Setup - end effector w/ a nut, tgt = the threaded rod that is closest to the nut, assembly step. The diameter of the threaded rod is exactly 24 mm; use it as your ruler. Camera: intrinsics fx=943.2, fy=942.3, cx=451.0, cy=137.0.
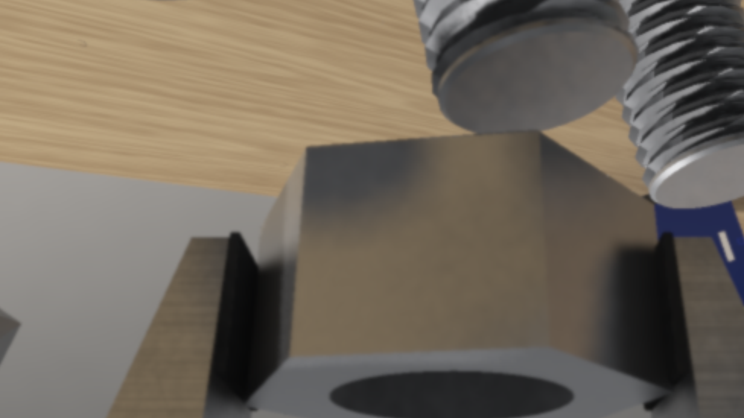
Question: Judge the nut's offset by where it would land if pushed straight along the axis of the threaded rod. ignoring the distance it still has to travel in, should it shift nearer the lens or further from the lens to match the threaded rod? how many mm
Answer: nearer the lens, 4 mm
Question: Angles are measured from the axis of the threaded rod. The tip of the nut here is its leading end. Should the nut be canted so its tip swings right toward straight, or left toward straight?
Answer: Left
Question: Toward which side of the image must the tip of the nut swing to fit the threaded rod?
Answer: Left
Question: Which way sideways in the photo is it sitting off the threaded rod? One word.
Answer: left
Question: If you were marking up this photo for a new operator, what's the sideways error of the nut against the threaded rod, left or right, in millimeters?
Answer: Left, 13 mm
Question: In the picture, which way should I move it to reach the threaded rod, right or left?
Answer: right
